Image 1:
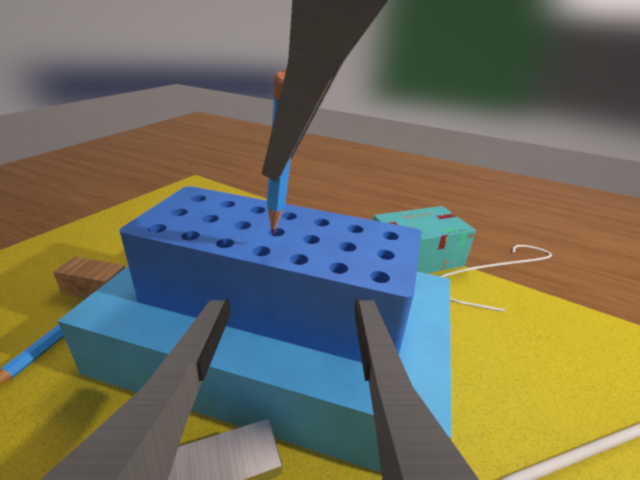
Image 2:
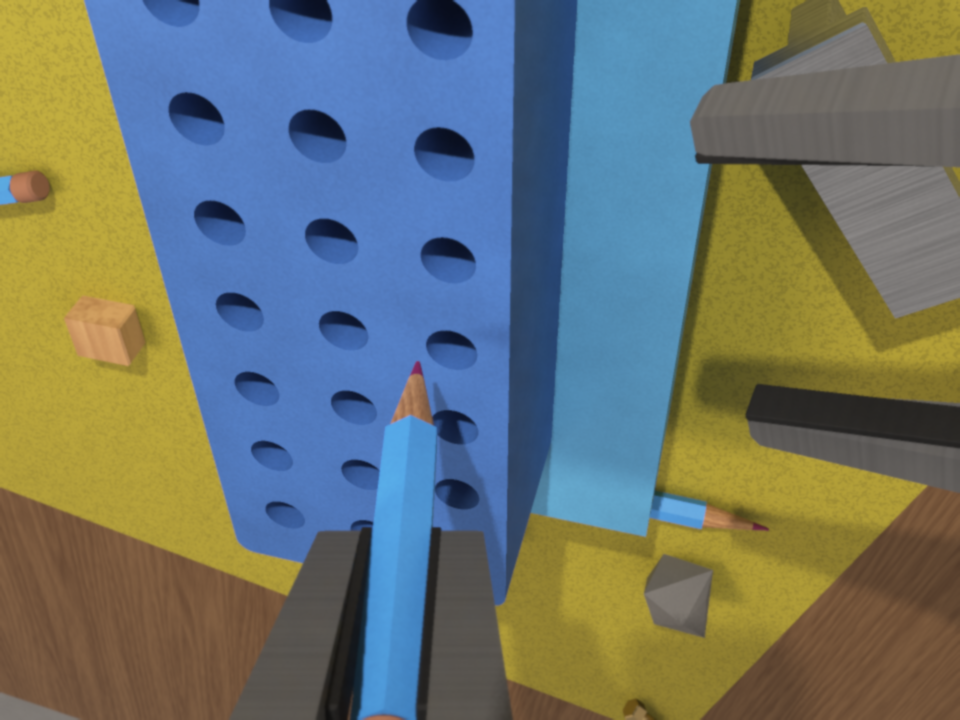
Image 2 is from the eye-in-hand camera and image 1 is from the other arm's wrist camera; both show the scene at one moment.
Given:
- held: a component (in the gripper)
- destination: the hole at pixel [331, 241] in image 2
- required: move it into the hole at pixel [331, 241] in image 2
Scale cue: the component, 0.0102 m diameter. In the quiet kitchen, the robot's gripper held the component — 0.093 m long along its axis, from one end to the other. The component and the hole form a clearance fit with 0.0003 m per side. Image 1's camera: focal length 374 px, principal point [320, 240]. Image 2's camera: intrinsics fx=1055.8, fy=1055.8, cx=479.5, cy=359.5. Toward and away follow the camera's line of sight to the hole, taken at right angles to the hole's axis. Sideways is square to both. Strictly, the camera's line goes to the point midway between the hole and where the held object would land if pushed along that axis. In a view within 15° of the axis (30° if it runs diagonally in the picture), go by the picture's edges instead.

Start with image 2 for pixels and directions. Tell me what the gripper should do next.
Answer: Swing the component's rear end 9.2° left and 15.9° away from the camera, pivoting on its leading end. Move the component 0.0252 m left and 0.0078 m towards the camera. Then push it straight in.
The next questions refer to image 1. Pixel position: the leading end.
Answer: [272, 234]
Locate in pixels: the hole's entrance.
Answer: [311, 239]
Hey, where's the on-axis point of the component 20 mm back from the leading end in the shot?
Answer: [275, 209]
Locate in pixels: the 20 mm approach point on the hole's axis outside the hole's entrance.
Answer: [312, 210]
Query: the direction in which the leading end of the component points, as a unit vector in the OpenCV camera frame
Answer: [-0.16, 0.64, 0.75]
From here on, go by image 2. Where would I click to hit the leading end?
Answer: [417, 363]
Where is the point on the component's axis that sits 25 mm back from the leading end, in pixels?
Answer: [410, 444]
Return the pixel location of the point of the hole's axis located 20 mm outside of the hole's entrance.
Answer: [291, 309]
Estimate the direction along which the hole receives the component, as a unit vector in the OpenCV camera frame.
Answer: [0.26, -0.68, 0.69]
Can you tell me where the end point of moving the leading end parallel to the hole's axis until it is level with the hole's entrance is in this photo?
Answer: [434, 326]
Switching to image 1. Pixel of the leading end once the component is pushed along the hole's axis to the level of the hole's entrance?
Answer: [272, 250]
